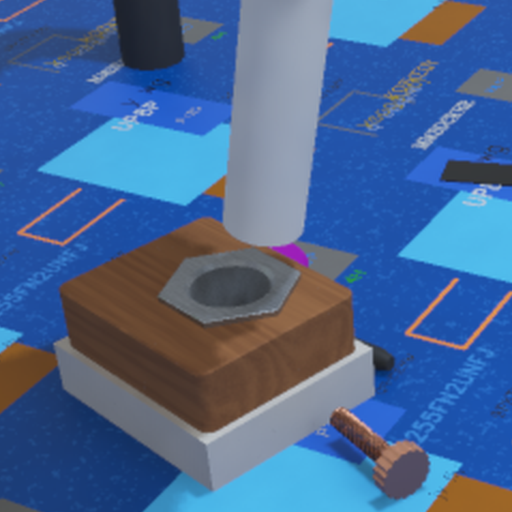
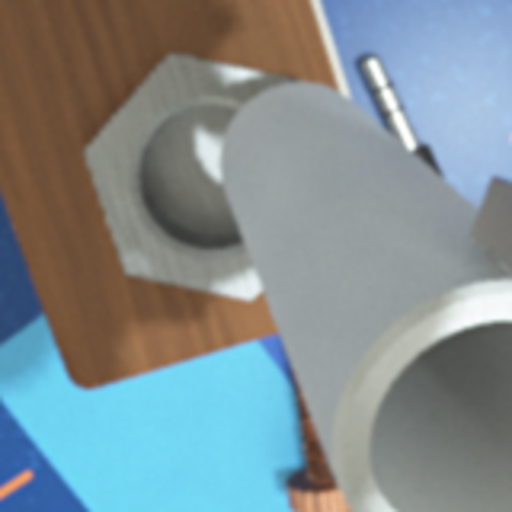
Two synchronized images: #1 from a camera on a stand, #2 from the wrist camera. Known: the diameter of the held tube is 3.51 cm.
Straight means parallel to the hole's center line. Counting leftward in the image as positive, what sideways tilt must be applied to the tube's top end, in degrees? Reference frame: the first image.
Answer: 10°
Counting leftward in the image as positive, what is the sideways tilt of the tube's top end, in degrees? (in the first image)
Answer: -10°
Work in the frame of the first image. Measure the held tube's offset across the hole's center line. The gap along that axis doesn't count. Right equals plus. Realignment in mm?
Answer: -17.2 mm
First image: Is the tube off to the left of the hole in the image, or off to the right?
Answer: It's off to the right.
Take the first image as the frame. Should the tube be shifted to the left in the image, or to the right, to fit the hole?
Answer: It should be shifted to the left.
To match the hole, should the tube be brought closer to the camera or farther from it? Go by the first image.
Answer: Closer
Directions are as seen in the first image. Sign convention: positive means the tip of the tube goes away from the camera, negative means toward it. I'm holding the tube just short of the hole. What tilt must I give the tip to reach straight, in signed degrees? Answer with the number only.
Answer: -5
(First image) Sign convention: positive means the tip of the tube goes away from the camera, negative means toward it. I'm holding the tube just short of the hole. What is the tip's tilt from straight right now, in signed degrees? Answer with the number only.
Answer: 5
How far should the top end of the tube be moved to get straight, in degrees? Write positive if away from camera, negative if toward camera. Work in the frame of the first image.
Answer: +5°
